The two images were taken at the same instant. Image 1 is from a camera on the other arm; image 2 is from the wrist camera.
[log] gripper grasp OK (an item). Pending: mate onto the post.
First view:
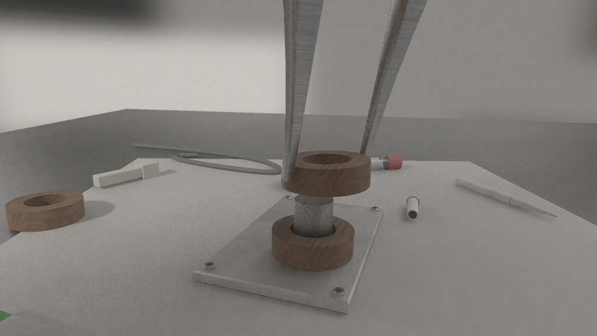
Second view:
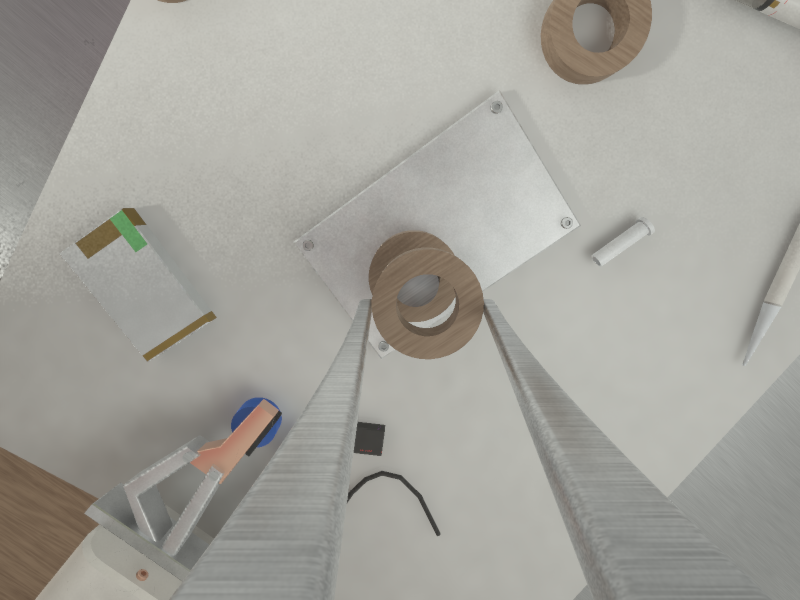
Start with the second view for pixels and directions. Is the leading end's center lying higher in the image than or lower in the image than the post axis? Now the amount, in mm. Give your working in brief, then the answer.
Leading end at [426, 299], post at [415, 284]
Gap along the axis ≈ 8.2 mm
Pushed straight on, it lands at [425, 295]
Its miss has a component of 11.0 px toward the bottom of the picture
Scale that way ≈ 2.3 px/mm
Offset = 11.0 / 2.3 = 4.8 mm
Answer: 4.8 mm lower
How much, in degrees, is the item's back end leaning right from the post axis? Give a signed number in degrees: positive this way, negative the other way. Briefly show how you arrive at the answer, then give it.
Leading end at [426, 299]
10 mm back along its center line: [427, 304]
If it were straight, that would be at [427, 305]
The difference has a component of 0.7 px left
At about 2.6 px/mm, that's 0.7 / 2.6 = 0.3 mm
Its back end leans asin(0.3 / 10) = 2° that way, so its leading end points right
Answer: -2
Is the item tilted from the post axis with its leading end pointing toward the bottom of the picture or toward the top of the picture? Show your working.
Leading end at [426, 299]
10 mm back along its center line: [427, 304]
If it were straight, that would be at [427, 305]
The difference has a component of 0.9 px toward the top of the picture
At about 2.53 px/mm, that's 0.9 / 2.53 = 0.4 mm
Its back end leans asin(0.4 / 10) = 2° that way, so its leading end points toward the bottom of the picture
Answer: Down
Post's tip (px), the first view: [313, 198]
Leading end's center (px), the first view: [326, 184]
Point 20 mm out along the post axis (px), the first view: [315, 160]
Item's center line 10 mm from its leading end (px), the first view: [326, 164]
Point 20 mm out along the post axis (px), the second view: [417, 294]
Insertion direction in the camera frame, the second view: [0.00, -0.22, 0.98]
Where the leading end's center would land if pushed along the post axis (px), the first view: [326, 199]
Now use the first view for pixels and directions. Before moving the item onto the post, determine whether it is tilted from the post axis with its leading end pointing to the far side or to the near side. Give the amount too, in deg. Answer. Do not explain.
1° to the near side
